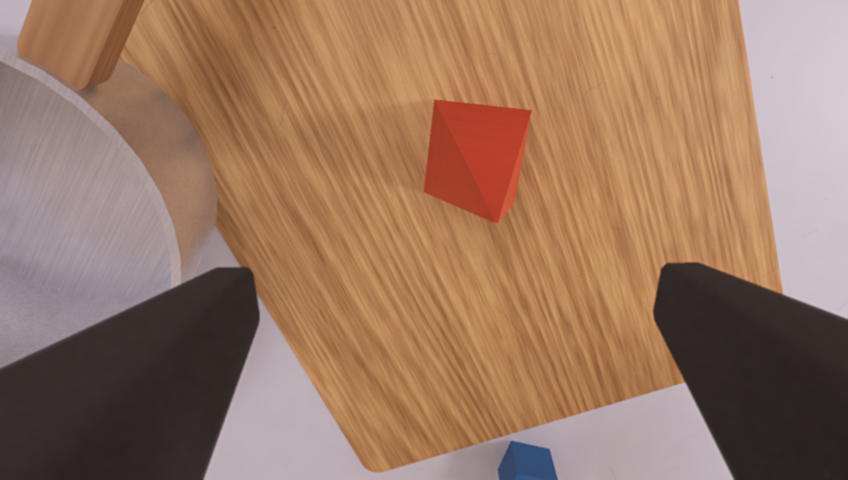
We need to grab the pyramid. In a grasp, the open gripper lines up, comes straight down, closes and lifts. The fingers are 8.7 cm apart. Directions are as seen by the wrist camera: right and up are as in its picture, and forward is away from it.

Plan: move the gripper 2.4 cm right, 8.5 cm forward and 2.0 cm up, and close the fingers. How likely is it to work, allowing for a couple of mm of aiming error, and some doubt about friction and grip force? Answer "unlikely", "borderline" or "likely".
borderline
